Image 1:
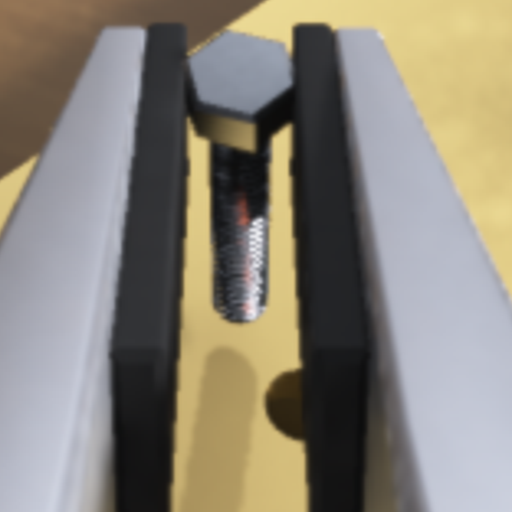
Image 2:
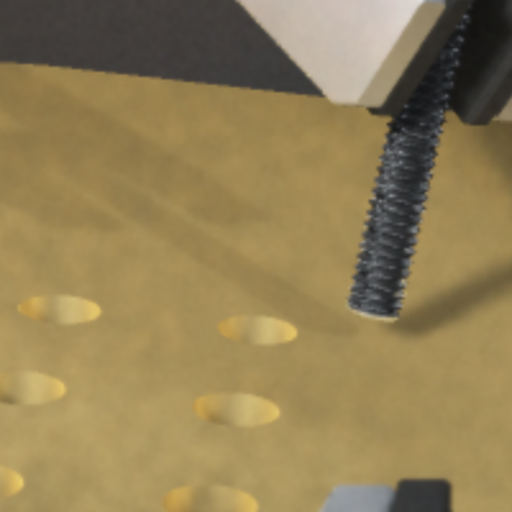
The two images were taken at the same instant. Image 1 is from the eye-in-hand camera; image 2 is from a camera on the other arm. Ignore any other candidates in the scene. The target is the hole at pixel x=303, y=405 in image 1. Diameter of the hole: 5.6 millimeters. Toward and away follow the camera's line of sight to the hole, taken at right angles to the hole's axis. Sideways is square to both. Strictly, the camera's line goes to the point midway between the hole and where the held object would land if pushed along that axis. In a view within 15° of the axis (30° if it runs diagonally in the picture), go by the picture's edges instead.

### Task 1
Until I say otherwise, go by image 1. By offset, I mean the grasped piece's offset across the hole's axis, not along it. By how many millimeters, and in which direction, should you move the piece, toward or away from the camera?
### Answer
4.1 mm toward the camera

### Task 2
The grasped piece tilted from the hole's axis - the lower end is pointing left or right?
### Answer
right

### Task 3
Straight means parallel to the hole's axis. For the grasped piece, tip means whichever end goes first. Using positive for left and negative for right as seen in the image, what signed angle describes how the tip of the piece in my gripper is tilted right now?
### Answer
-10°
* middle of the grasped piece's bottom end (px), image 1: (240, 301)
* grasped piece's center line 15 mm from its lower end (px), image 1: (240, 181)
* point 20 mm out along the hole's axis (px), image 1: (373, 259)
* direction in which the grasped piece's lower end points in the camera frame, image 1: [0.00, 0.60, 0.80]
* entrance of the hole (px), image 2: (257, 329)
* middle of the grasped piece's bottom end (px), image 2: (372, 312)
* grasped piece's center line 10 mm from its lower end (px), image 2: (404, 173)
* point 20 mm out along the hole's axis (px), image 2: (275, 49)
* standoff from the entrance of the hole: 2.6 mm
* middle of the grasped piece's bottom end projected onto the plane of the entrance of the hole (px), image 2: (369, 346)
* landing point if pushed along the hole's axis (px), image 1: (233, 319)

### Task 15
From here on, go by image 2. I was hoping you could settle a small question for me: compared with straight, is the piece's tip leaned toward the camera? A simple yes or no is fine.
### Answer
Yes

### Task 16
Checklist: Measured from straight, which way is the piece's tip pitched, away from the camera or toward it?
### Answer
The tip is pitched 7° toward the camera.
